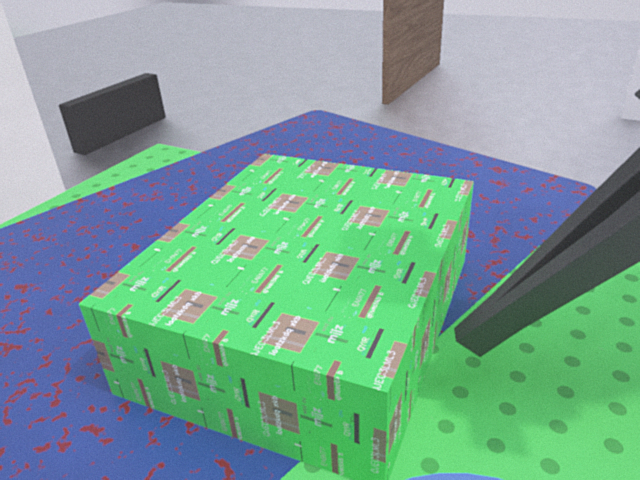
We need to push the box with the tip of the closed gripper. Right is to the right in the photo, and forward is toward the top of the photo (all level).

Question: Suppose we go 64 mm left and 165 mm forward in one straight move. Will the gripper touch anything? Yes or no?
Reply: Yes
